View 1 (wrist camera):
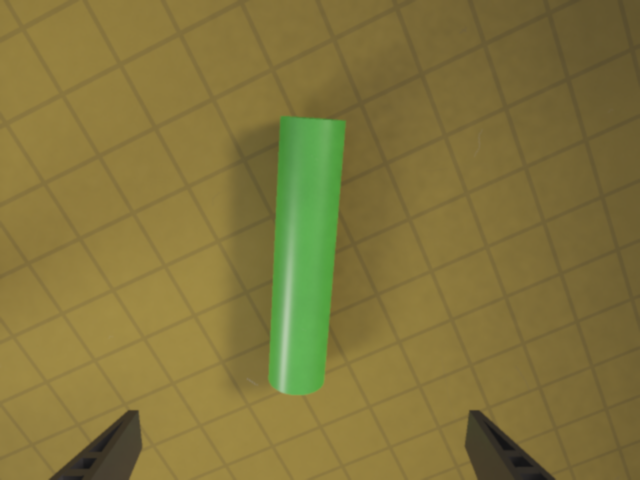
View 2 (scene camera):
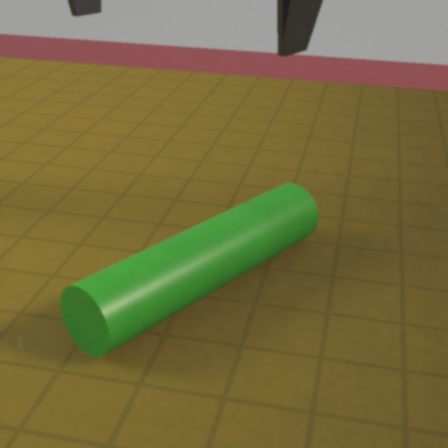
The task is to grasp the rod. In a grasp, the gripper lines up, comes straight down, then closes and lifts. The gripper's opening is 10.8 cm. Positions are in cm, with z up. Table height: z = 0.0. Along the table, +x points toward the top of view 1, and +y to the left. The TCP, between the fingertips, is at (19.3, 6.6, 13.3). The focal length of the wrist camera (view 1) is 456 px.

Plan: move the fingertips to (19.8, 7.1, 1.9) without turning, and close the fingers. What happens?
It's held firmly, and lifts cleanly.
